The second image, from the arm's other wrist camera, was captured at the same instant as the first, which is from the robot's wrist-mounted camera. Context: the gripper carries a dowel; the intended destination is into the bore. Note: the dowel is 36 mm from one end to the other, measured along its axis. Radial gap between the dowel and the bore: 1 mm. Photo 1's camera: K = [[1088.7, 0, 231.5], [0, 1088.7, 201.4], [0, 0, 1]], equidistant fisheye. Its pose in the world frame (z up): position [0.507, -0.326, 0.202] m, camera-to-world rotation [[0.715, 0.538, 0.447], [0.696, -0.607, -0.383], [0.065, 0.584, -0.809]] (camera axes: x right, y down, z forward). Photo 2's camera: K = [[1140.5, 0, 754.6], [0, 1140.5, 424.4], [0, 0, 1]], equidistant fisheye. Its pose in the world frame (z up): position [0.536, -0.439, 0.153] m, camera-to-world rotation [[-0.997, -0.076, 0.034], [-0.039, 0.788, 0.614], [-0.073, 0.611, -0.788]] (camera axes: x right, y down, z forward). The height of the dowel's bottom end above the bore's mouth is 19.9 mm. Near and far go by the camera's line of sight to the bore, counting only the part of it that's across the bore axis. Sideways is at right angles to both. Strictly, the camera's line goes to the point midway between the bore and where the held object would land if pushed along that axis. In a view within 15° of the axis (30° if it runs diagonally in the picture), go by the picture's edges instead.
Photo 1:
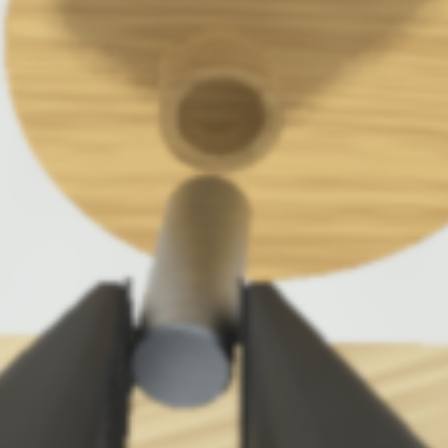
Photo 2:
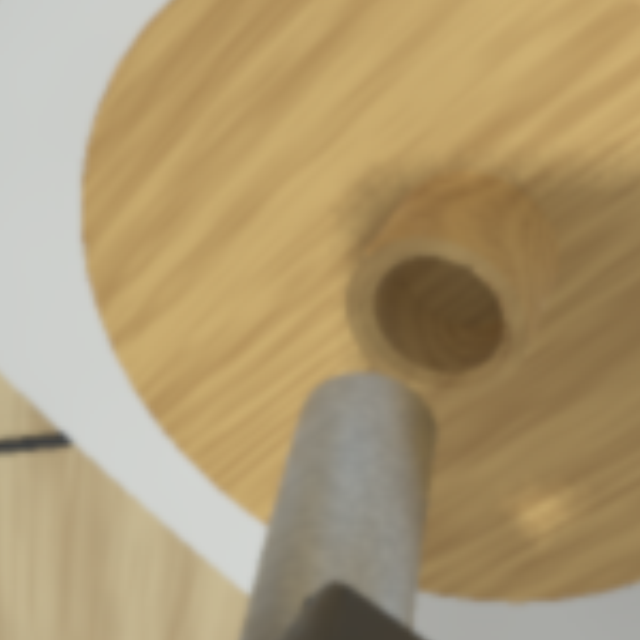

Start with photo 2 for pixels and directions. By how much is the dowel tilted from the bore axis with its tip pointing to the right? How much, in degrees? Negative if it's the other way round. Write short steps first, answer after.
Tip at [368, 425]
10 mm back along its center line: [350, 510]
If it were straight, that would be at [325, 507]
The difference has a component of 23.5 px to the right
At about 13.36 px/mm, that's 23.5 / 13.36 = 1.8 mm
Its back end leans asin(1.8 / 10) = 10° that way, so its tip points to the left
=> -10
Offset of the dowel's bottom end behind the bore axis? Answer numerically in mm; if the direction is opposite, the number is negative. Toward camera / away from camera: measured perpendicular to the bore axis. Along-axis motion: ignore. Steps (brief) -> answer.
Photo 2: tip at [368, 425], bore at [434, 322]
Photo 1: tip at [209, 211], bore at [221, 121]
Let g be the gap along the axis, d the offset away from photo 2's camera, and s the offset to the right in photo 2
s ≈ -0.8 mm
In photo 2 it looks 9.8 mm out along the axis: 0.62 g + 0.79 d = 9.8
In photo 1 it looks -2.9 mm across the axis (right is positive): 0.99 d - 0.17 s = -2.9
Solving: g = 19.7 mm, d = -3.1 mm
=> -3.1
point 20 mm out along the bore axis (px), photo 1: [230, 201]
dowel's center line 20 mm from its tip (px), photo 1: [194, 290]
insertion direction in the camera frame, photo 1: [-0.07, -0.58, 0.81]
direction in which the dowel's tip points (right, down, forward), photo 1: [0.07, -0.46, 0.89]
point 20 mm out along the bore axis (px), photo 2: [364, 454]
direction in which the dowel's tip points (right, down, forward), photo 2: [-0.12, -0.62, 0.77]
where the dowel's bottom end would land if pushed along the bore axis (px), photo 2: [439, 295]
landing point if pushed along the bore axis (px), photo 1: [202, 131]
